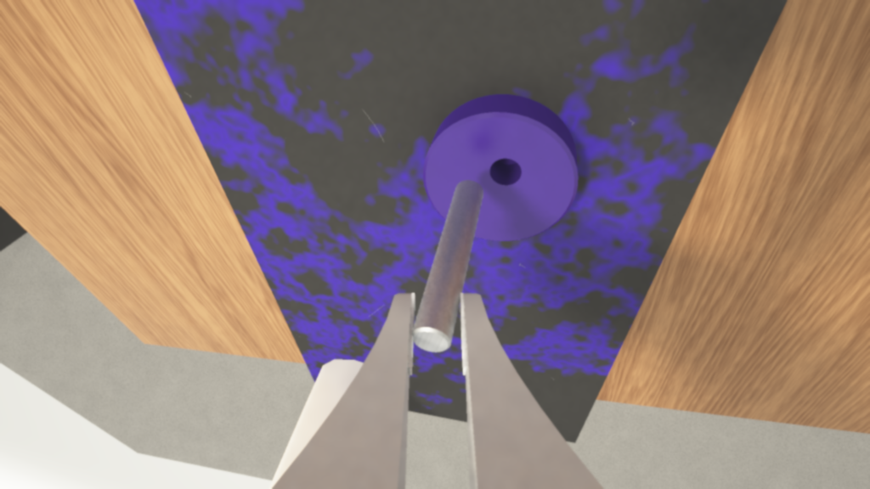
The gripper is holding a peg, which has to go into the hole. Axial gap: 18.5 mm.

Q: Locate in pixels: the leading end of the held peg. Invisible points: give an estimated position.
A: (469, 190)
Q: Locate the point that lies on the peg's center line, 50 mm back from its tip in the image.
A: (444, 286)
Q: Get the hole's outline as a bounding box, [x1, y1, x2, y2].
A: [489, 158, 521, 185]
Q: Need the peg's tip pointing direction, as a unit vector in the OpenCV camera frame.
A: [0.21, -0.68, 0.71]
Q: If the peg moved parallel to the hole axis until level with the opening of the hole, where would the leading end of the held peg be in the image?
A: (476, 165)
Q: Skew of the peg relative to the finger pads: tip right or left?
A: right
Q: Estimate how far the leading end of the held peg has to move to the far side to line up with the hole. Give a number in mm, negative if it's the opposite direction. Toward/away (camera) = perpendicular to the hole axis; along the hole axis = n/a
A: 0.6
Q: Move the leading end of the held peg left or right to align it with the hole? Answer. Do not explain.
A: right
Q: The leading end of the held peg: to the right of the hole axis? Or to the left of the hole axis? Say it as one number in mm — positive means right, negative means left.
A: -12.7
